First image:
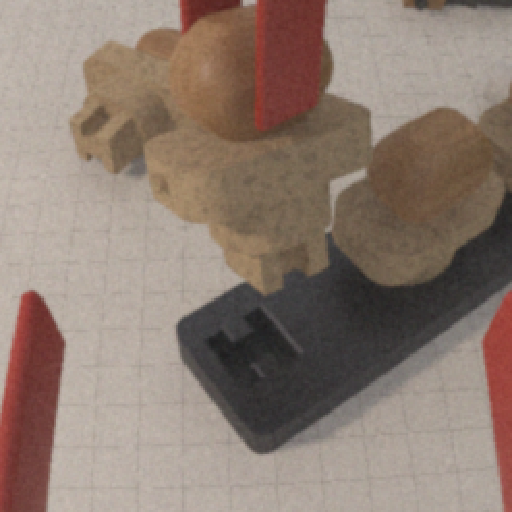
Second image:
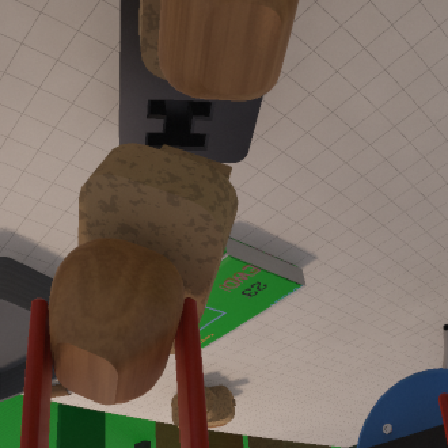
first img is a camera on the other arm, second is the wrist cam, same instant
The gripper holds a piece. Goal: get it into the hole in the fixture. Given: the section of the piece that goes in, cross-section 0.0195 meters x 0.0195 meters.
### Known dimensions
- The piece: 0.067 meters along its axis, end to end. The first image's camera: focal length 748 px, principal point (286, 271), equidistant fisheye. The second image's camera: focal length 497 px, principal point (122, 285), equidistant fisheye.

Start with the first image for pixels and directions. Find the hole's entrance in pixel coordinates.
(252, 344)

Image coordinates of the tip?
(276, 267)

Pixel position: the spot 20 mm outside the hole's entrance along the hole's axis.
(251, 309)

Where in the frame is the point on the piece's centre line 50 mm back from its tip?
(252, 84)

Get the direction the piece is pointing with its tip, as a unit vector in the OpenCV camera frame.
[0.10, 0.85, 0.52]

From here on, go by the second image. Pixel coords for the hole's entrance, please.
(179, 126)

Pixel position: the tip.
(192, 181)

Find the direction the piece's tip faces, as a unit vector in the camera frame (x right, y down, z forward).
[0.40, -0.69, 0.60]

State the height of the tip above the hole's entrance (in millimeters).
33.8 mm

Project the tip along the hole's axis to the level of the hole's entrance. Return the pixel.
(181, 108)

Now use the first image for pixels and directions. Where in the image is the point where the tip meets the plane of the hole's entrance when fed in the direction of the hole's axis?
(273, 332)

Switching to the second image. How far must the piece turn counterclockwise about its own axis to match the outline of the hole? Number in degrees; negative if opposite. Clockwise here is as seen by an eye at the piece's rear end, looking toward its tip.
2.1

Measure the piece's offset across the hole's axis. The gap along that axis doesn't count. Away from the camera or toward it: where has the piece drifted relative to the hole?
Toward it

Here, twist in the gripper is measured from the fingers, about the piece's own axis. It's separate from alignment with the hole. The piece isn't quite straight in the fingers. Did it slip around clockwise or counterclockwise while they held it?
It slipped around clockwise, 3.9 degrees.

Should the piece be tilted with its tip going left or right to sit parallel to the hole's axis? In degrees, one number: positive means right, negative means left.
-21.9

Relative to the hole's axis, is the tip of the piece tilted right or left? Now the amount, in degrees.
Right, 21.9°

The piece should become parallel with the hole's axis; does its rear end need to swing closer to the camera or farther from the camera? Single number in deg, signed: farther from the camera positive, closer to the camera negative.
13.7

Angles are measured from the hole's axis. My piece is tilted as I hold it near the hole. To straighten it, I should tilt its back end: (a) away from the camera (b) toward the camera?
a

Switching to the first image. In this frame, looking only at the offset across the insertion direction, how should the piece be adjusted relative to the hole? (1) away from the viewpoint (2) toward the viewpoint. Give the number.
2

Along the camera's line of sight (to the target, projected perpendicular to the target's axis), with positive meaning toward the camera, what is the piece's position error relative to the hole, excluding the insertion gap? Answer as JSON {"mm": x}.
{"mm": -4.5}

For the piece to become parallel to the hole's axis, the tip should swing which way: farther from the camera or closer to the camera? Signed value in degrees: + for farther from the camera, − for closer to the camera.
24.5

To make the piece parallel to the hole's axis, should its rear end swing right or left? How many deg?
Right, 7.8°
